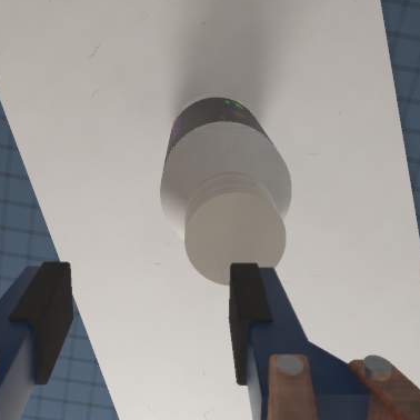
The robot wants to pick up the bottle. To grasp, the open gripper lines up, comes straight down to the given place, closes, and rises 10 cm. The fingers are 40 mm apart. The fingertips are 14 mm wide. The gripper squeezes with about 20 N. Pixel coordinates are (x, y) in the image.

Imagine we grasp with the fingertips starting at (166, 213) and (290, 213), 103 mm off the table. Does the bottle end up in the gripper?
Yes.
